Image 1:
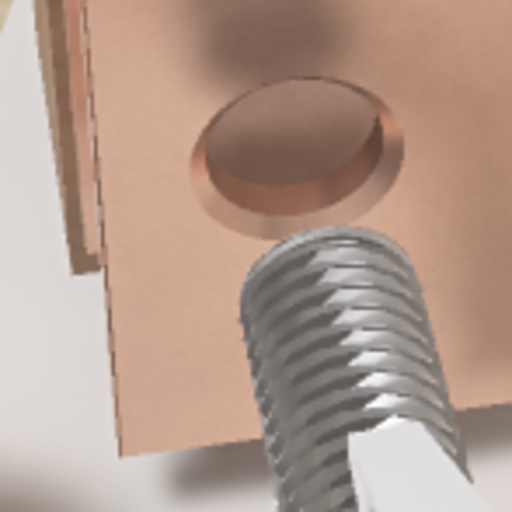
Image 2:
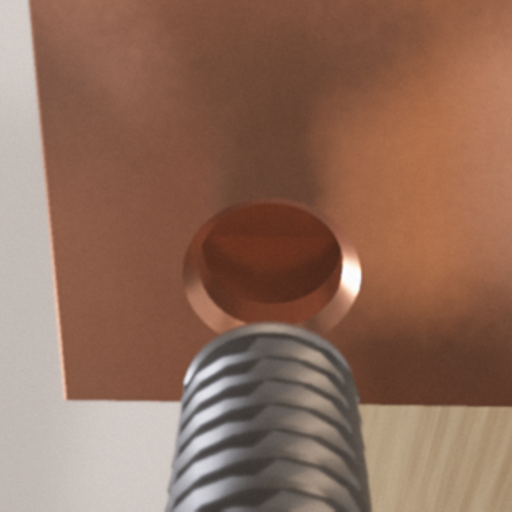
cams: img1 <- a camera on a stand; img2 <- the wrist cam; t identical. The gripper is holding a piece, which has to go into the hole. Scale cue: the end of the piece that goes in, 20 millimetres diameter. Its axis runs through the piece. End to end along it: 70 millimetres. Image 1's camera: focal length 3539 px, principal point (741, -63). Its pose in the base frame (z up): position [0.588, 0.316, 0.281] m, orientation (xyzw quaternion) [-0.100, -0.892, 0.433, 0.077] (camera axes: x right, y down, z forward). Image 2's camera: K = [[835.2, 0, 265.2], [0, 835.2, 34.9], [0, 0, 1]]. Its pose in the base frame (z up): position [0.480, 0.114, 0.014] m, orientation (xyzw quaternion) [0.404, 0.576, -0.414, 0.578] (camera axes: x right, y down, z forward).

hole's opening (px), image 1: (297, 160)
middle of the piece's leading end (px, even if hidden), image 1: (327, 288)
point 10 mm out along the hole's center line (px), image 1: (311, 219)
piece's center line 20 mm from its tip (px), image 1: (357, 419)
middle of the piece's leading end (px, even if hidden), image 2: (269, 388)
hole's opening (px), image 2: (271, 275)
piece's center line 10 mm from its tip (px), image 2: (269, 460)
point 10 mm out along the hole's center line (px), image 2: (270, 323)
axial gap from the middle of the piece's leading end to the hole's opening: 21.2 mm
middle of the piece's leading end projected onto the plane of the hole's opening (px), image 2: (271, 275)
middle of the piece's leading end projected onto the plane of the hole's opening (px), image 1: (297, 160)
